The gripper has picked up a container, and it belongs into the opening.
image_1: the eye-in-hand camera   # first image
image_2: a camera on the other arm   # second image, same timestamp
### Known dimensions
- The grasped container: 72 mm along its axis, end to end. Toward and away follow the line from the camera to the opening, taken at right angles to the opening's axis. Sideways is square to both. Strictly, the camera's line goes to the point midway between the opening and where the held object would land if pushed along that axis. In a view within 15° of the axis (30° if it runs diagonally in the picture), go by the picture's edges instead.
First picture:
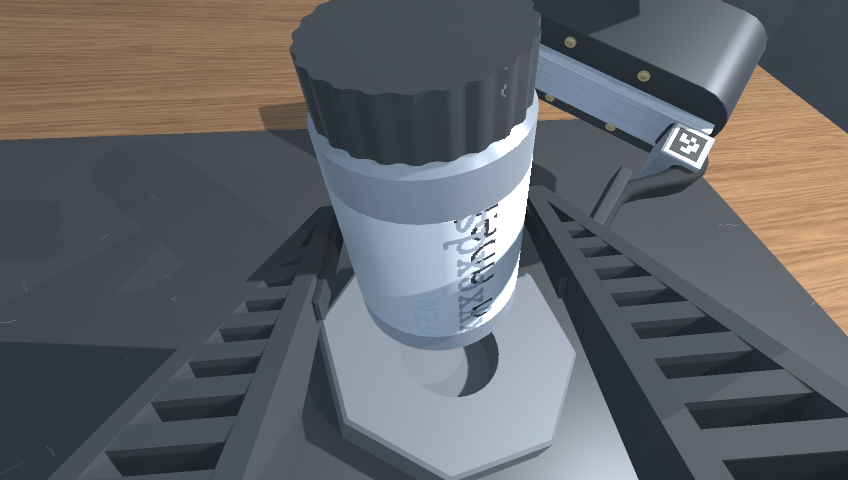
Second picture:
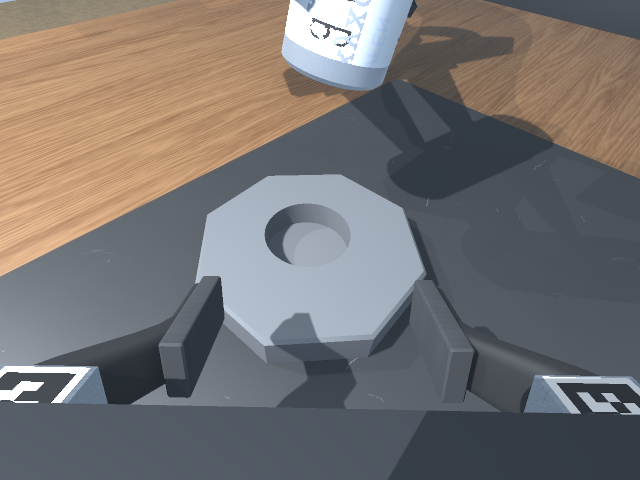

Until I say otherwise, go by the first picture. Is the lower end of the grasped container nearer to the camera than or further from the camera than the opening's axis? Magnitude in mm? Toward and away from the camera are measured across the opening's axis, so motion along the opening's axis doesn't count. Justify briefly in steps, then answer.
The first picture: lower end at (438, 285), opening at (449, 347)
The second picture: lower end at (331, 70), opening at (307, 232)
Let g be the gap along the axis, d the offset away from the first picture's camera, and s the offset to the right in the first picture
s ≈ -11.2 mm
In the first picture it looks 13.6 mm out along the axis: 0.49 g + 0.87 d + 0.05 s = 13.6
In the second picture it looks 64.5 mm out along the axis: 0.68 g - 0.73 d - 0.11 s = 64.5
Solving: g = 68.9 mm, d = -22.5 mm
Answer: Nearer, 22.5 mm
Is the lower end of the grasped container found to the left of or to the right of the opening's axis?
Left
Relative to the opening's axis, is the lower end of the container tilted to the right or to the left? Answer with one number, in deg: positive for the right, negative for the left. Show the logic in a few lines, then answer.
Lower end at (438, 285)
50 mm back along its center line: (424, 137)
If it were straight, that would be at (489, 141)
The difference has a component of 59.9 px to the left
At about 5.15 px/mm, that's 59.9 / 5.15 = 11.6 mm
Its back end leans asin(11.6 / 50) = 13° that way, so its lower end points to the right
Answer: 13
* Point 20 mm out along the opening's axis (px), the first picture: (460, 323)
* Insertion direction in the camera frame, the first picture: [-0.17, 0.63, 0.76]
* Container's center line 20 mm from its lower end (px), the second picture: (347, 13)
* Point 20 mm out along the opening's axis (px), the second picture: (308, 202)
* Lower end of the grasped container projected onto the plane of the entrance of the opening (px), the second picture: (323, 200)
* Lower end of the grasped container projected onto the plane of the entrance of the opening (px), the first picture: (404, 383)
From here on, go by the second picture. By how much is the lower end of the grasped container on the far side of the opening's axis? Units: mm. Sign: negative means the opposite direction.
24.4
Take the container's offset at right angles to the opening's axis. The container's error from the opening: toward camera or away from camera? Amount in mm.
Away from camera, 24.4 mm.
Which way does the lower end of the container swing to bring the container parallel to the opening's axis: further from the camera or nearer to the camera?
Further
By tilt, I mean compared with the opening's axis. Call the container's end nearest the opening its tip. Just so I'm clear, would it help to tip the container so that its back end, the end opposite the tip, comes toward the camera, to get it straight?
Yes
